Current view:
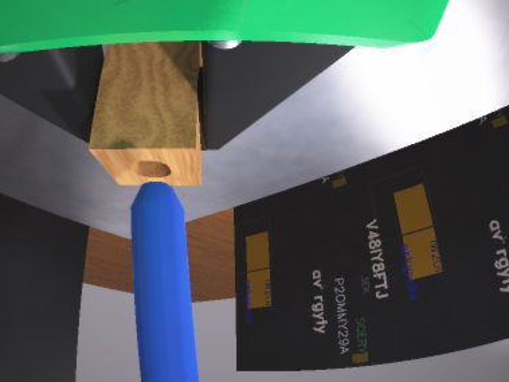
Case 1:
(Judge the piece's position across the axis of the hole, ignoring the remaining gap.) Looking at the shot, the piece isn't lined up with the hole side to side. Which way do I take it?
Left

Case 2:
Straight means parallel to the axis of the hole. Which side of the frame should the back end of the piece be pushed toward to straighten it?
Left

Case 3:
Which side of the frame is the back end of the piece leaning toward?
Right

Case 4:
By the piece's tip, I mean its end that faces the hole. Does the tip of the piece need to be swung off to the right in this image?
Yes.

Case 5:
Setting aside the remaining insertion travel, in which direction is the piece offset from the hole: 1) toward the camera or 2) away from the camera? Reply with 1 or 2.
1

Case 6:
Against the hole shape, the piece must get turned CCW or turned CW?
CW

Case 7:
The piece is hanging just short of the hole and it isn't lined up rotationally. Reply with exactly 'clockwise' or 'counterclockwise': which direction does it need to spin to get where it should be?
clockwise
